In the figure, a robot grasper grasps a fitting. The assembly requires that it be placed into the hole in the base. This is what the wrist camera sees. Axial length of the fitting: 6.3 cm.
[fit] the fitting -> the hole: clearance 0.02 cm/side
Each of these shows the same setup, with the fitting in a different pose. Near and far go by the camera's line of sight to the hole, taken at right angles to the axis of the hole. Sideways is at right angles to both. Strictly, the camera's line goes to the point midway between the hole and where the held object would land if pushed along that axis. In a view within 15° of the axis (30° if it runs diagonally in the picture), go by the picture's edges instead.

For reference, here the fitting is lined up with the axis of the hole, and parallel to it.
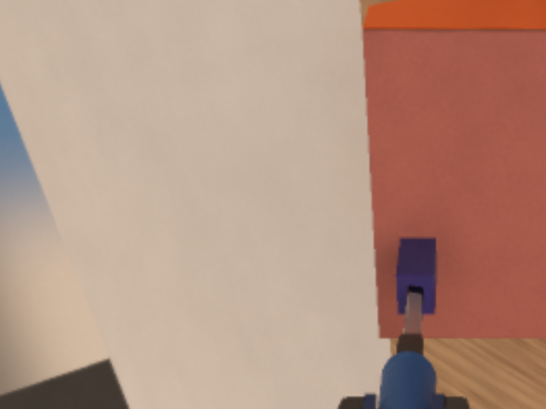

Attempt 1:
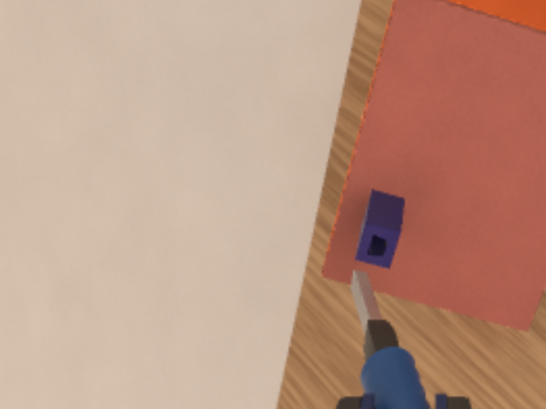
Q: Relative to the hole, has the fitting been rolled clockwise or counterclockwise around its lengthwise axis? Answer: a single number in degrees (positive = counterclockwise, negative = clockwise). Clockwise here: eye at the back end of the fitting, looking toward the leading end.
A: 7
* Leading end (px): (359, 279)
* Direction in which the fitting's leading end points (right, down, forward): [-0.26, -0.65, 0.71]

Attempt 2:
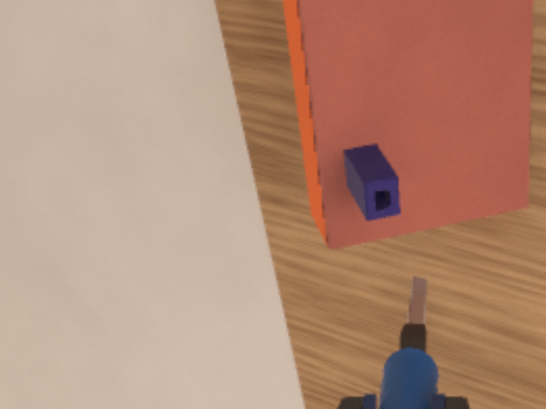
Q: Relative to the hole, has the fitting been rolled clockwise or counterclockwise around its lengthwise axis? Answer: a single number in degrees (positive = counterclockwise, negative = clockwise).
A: -3
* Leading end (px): (420, 285)
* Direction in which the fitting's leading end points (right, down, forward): [0.03, -0.63, 0.78]
